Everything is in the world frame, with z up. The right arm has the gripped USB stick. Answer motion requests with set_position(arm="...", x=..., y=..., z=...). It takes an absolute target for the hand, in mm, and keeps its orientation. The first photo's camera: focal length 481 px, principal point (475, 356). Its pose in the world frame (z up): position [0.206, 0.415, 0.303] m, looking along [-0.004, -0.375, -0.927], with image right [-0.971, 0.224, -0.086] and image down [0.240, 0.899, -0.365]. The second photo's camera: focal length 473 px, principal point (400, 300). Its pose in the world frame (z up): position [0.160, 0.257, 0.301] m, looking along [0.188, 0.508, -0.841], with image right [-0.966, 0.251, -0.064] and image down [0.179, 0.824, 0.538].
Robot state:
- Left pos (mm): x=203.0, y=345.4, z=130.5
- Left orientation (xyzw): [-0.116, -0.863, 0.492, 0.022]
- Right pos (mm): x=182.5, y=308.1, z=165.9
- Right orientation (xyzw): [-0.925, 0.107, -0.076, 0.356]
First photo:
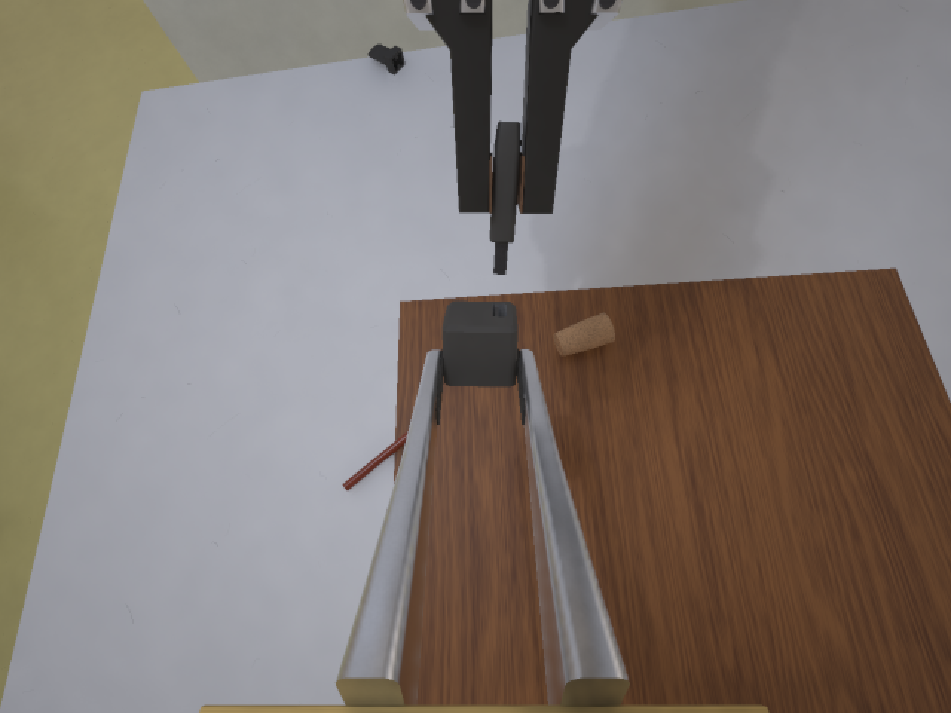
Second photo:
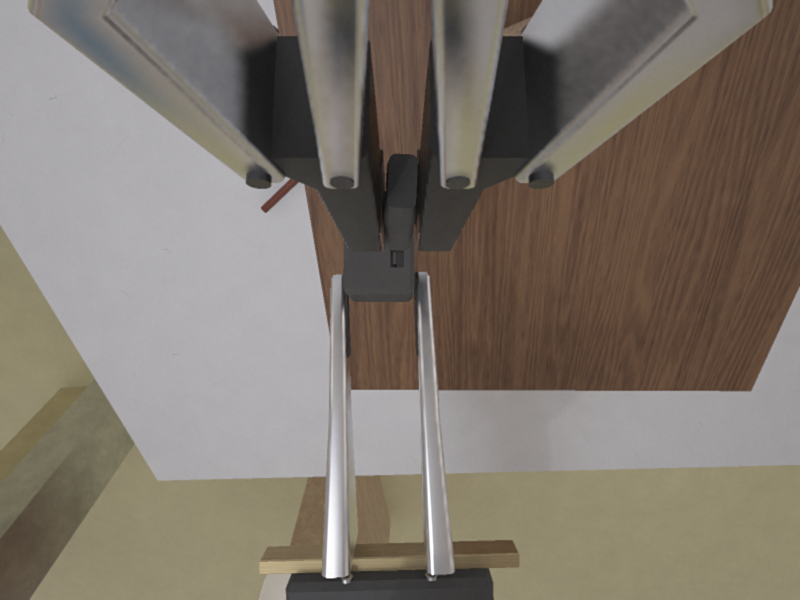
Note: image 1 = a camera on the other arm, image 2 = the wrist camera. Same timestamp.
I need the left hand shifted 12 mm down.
set_position(arm="left", x=203.0, y=345.4, z=118.5)

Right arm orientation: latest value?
[-0.925, 0.107, -0.076, 0.356]
